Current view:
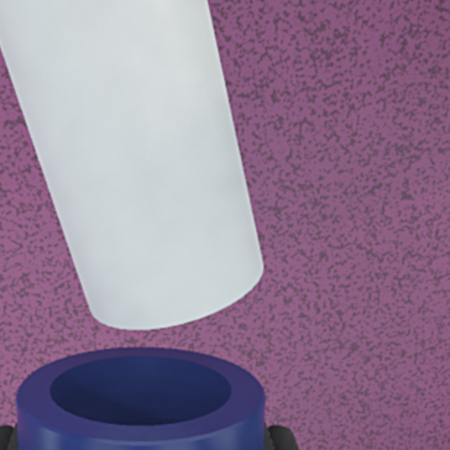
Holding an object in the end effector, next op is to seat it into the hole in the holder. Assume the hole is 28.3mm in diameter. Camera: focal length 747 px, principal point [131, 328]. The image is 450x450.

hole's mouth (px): [140, 386]
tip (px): [174, 282]
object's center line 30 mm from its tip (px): [121, 88]
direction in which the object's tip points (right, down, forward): [0.27, 0.85, 0.45]
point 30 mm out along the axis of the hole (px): [139, 193]
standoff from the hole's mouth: 15.9 mm
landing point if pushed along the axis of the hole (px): [173, 379]
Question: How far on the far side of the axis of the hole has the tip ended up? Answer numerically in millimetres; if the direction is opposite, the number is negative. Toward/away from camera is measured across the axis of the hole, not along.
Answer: 3.3
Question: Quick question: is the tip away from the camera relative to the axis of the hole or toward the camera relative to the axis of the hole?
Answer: away
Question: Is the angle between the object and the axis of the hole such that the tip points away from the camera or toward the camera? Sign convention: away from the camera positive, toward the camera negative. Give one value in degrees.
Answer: 11
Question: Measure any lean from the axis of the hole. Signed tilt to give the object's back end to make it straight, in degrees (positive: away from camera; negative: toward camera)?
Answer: +11°
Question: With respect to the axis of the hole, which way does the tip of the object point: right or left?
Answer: right
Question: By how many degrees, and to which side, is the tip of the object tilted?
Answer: 15° to the right
